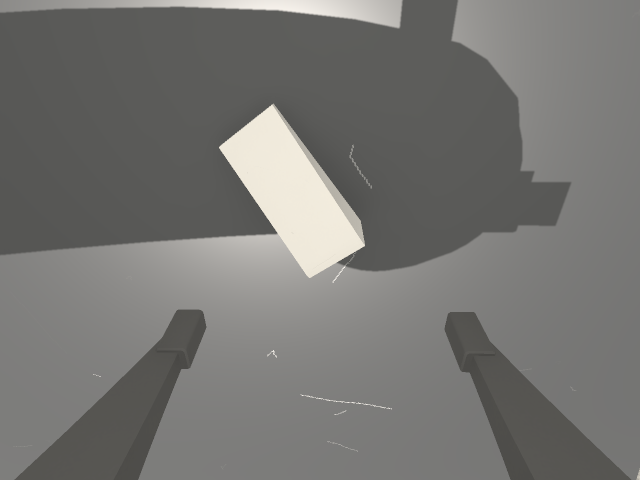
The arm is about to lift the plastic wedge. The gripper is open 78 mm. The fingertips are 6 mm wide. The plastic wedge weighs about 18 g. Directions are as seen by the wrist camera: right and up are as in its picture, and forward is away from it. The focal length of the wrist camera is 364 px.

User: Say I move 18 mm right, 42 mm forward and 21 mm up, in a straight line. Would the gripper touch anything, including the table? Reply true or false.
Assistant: false

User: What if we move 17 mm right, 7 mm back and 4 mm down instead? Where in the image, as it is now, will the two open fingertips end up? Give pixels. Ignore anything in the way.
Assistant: [252, 337] and [508, 340]

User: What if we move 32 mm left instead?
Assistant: [107, 318] and [346, 320]

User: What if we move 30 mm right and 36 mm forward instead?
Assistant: [301, 300] and [486, 301]

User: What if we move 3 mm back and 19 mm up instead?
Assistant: [202, 260] and [448, 262]

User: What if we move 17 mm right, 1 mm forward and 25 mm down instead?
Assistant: [256, 394] and [495, 396]

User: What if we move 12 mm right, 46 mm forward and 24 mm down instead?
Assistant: [262, 349] and [435, 350]
